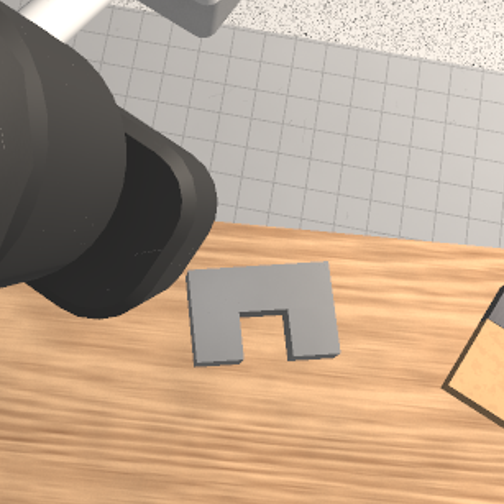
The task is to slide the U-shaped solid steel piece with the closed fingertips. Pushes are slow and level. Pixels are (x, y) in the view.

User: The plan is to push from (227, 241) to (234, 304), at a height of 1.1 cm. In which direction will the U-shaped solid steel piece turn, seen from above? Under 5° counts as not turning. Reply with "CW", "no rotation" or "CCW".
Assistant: CCW
